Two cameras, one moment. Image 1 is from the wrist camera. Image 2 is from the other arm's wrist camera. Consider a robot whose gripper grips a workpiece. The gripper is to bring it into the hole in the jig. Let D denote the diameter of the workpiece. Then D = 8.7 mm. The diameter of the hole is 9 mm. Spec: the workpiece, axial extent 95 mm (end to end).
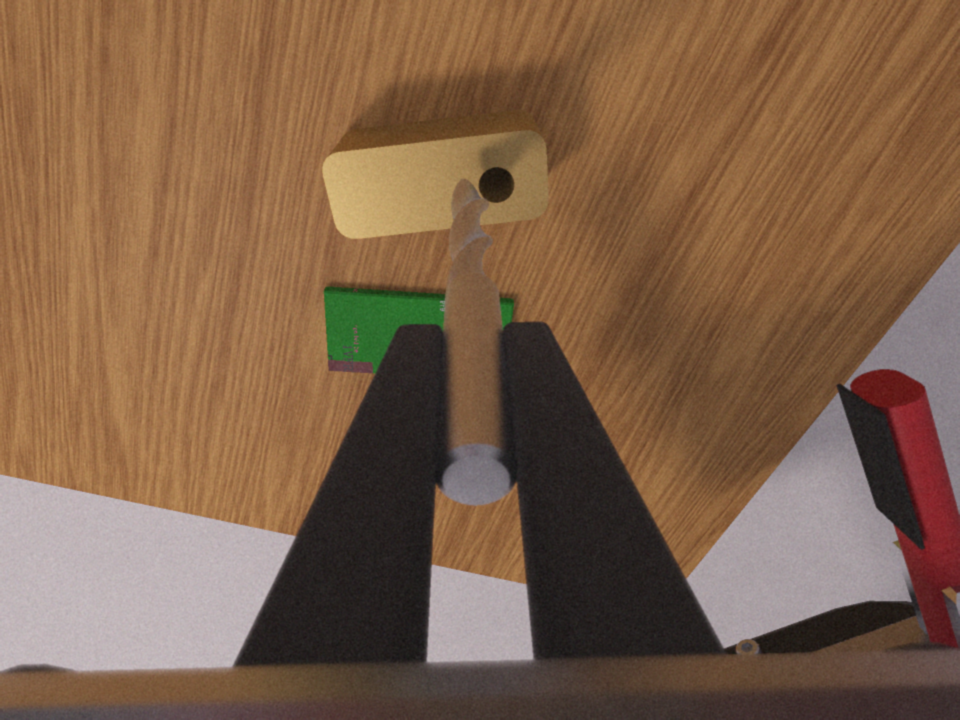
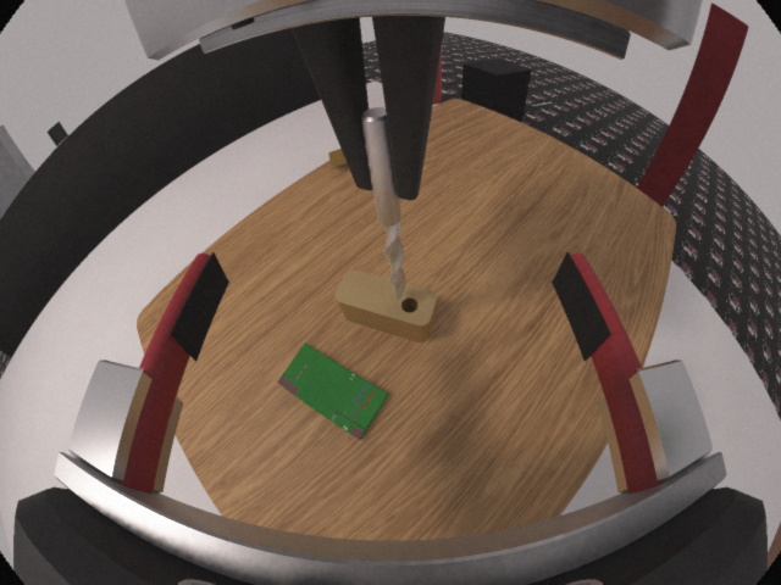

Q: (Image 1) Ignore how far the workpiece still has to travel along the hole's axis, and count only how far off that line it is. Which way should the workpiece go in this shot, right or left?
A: It should go right.
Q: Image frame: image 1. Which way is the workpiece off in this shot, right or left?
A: It's off to the left.
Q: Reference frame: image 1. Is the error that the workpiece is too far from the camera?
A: No
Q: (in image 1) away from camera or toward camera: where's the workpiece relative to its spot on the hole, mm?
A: toward camera, 1.2 mm
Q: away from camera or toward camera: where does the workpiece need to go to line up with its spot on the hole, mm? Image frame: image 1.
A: away from camera, 1.2 mm
